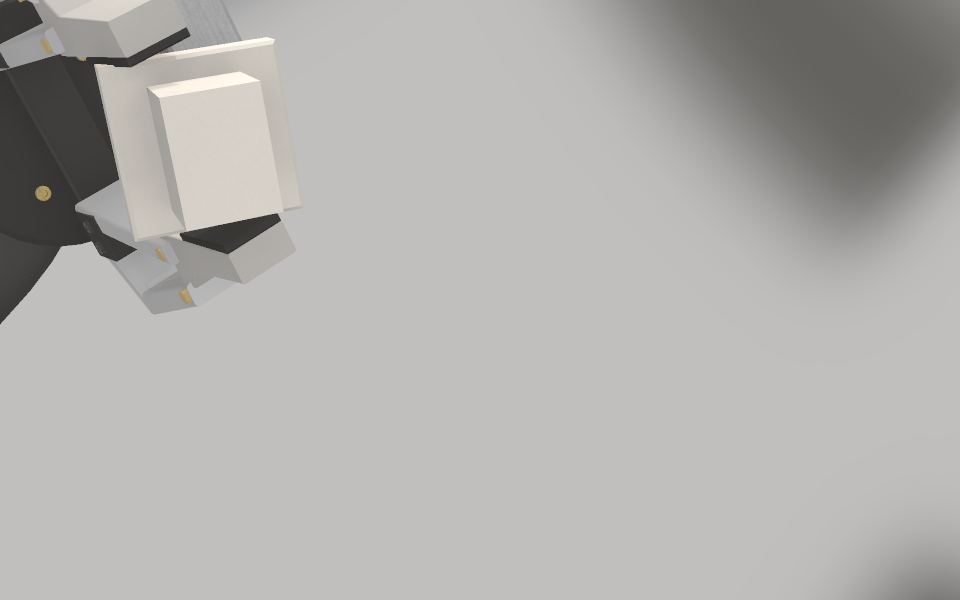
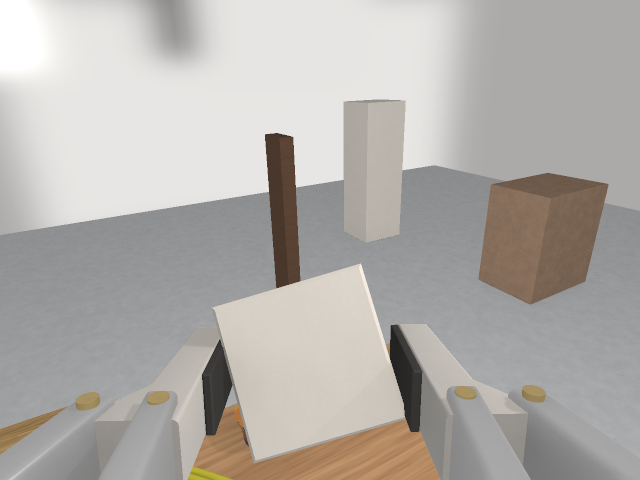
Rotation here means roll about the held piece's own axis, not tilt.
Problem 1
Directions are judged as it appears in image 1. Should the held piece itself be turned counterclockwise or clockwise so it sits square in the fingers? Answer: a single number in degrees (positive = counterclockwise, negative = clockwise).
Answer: 16
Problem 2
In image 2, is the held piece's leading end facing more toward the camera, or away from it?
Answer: Away
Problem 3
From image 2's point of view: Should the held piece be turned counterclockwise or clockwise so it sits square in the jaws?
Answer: Clockwise
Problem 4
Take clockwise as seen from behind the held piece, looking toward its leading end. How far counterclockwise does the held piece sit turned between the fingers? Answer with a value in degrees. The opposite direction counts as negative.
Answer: 16
